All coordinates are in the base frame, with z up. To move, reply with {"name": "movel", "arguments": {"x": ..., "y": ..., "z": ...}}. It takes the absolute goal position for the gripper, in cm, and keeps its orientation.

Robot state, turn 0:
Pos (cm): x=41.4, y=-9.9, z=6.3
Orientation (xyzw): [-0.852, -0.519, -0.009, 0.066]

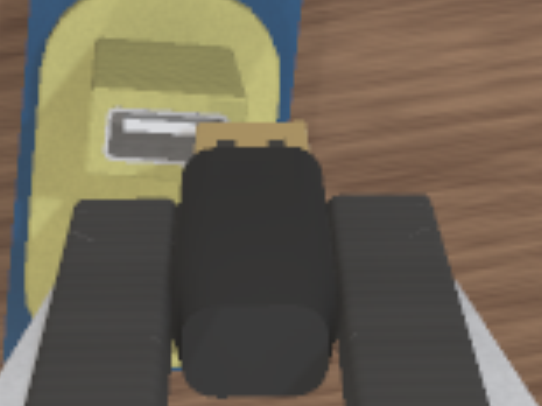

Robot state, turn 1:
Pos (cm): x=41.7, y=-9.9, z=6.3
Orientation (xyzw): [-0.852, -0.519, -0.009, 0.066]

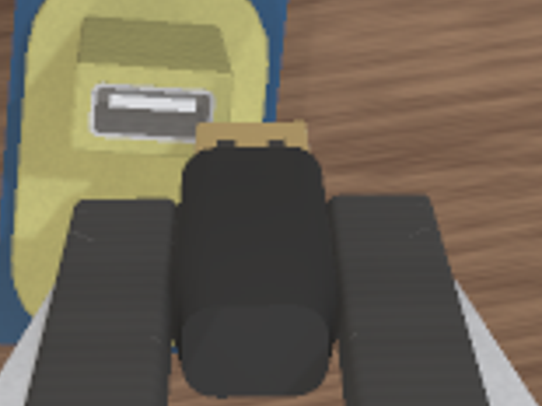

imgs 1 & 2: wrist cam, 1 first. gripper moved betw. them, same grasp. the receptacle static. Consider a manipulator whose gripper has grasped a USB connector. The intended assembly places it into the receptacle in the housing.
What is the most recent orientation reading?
[-0.852, -0.519, -0.009, 0.066]
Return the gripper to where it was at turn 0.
{"name": "movel", "arguments": {"x": 41.4, "y": -9.9, "z": 6.3}}
